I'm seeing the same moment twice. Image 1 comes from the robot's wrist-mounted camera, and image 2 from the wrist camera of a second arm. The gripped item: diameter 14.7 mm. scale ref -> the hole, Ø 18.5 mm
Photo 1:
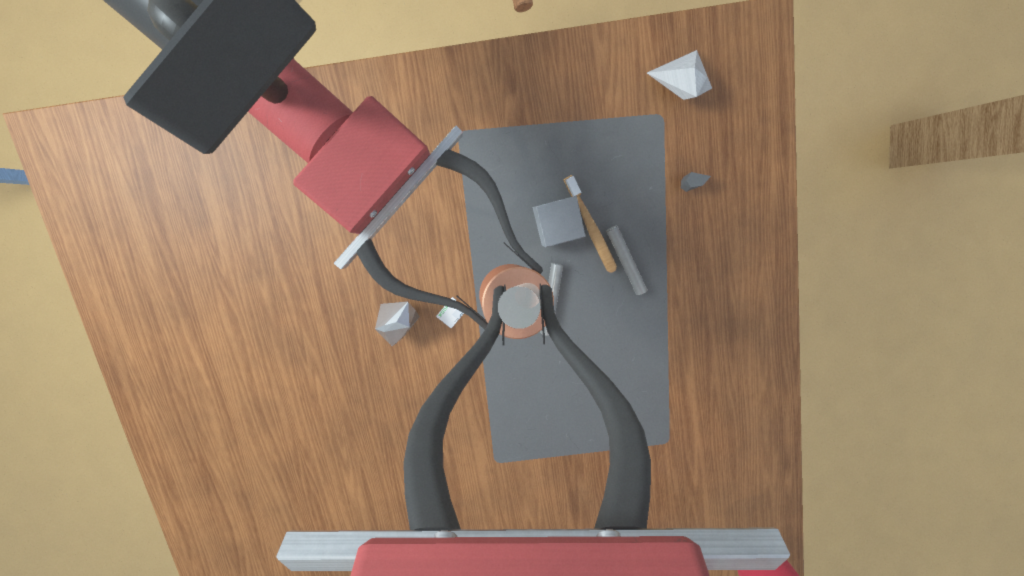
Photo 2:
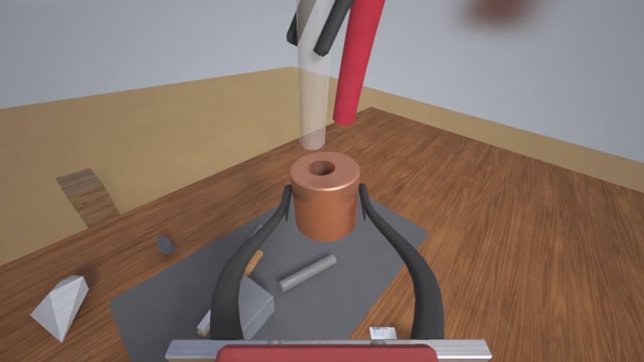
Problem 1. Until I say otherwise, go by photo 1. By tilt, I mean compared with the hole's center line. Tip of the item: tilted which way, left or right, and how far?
11° to the right
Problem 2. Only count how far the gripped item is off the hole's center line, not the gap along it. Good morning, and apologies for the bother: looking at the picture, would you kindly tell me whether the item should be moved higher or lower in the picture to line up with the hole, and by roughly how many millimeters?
Lower, by 6 mm
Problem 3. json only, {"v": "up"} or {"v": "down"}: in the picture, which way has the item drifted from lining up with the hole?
{"v": "up"}
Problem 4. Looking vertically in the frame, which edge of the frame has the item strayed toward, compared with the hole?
The top edge
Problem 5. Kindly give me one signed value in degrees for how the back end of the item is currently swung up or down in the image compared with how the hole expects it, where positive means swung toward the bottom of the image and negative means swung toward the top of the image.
-4°
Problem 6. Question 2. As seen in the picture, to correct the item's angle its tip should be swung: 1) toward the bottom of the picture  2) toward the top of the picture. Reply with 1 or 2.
2
